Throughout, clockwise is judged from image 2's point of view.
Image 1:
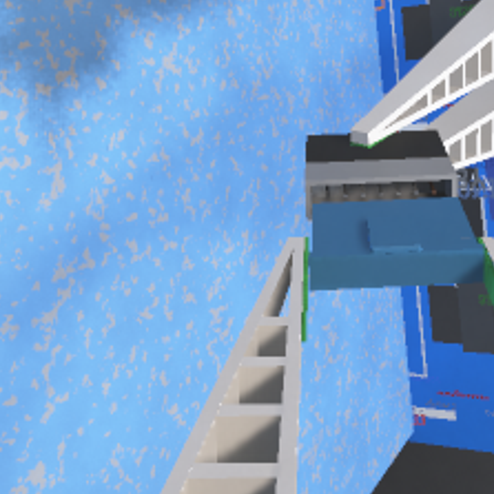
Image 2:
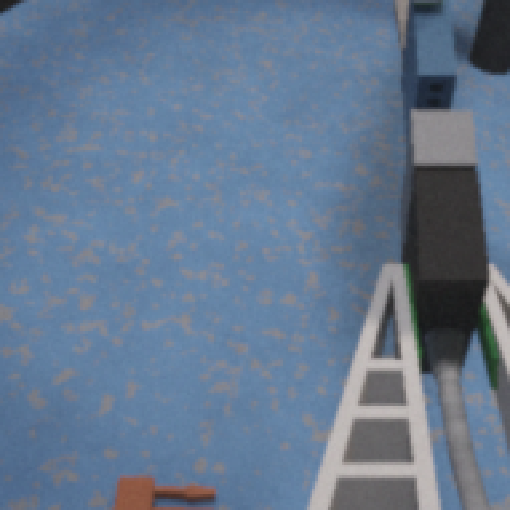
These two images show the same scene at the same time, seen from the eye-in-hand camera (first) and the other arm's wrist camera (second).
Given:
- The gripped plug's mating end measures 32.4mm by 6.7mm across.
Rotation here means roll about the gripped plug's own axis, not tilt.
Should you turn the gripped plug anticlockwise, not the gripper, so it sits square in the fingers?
Yes

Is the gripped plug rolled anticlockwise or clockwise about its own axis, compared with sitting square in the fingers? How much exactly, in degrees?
3° clockwise
